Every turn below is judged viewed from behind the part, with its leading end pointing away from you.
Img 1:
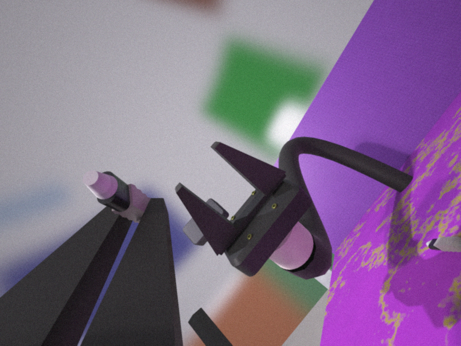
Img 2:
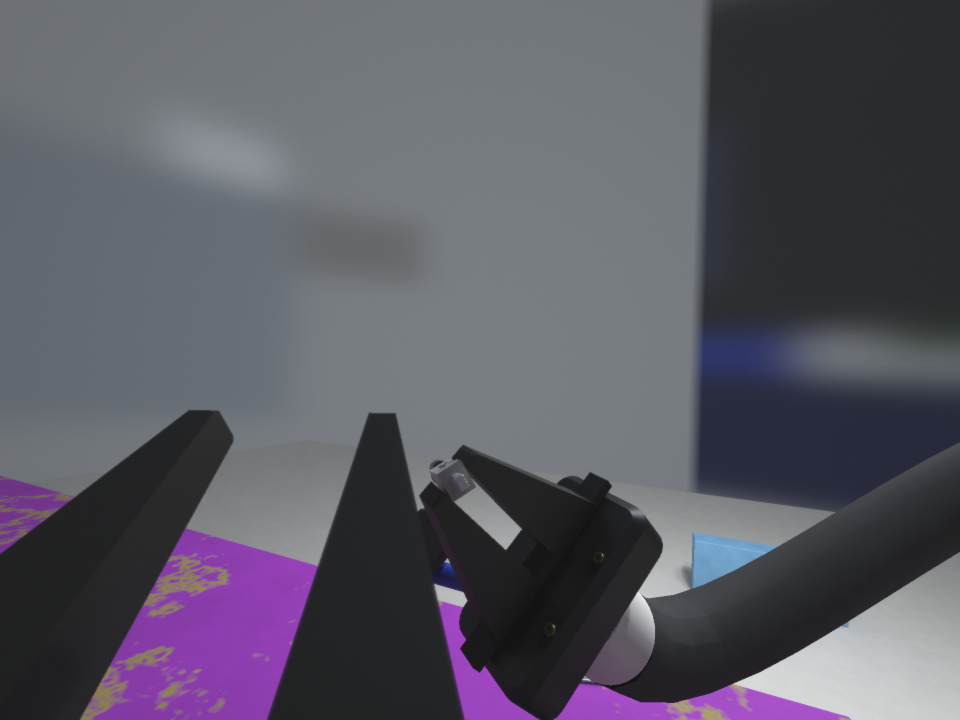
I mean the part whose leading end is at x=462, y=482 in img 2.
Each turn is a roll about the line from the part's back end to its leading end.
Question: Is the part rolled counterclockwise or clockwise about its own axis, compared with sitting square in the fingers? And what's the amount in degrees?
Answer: Counterclockwise, 17 deg
